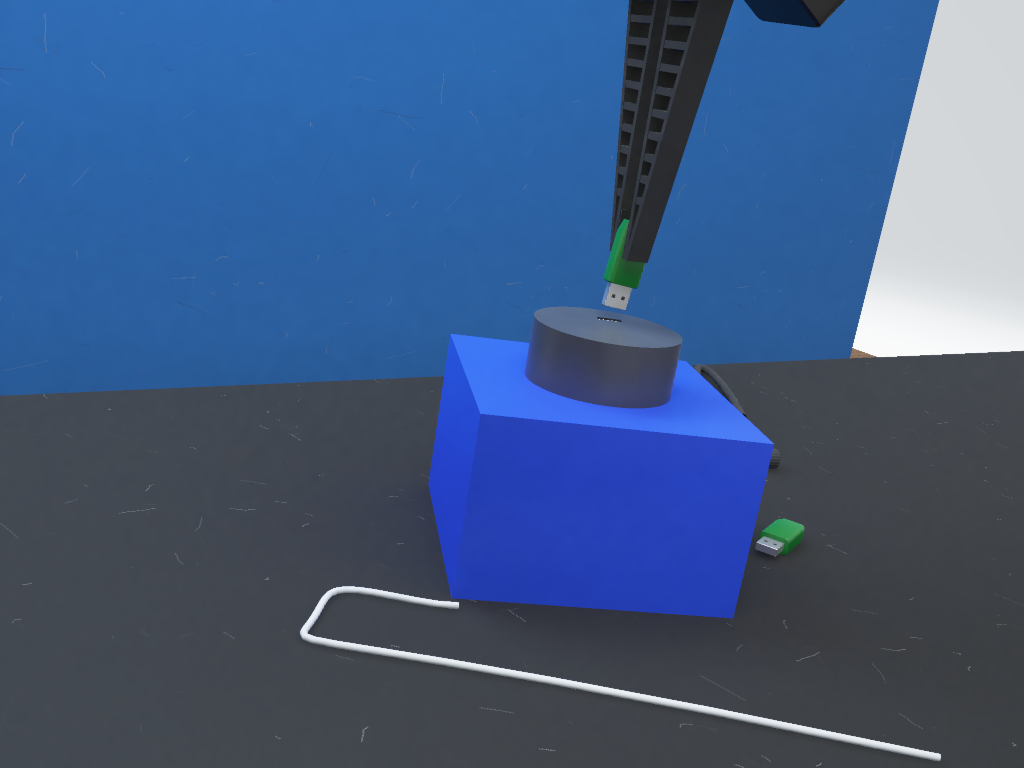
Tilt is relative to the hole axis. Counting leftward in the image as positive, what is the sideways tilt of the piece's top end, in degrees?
-6°
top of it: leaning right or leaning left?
right
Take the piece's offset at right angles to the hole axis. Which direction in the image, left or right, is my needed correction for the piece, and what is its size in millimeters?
Left, 0.9 mm
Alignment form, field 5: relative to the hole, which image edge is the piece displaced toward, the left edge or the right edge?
Right edge
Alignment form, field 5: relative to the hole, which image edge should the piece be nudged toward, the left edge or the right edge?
Left edge
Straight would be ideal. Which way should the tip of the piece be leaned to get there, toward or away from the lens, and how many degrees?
Away from the lens, 5°
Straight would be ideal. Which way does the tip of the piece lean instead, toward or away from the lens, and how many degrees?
Toward the lens, 5°
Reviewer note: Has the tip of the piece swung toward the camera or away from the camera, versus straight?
The tip has swung 5° toward the camera.
